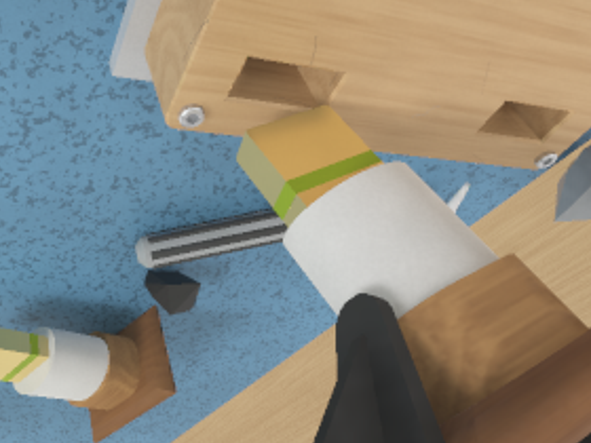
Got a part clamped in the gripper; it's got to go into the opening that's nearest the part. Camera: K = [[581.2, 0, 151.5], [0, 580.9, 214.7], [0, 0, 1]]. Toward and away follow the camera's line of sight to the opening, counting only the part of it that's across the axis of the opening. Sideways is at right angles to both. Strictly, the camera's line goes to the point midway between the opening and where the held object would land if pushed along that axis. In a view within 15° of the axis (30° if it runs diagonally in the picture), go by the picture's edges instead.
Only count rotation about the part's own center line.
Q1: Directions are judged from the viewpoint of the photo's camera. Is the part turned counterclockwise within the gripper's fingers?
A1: yes

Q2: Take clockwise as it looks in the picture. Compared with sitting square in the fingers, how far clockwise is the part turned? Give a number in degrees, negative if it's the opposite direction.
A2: -18

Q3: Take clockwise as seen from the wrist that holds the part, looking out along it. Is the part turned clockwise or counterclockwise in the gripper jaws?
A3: counterclockwise
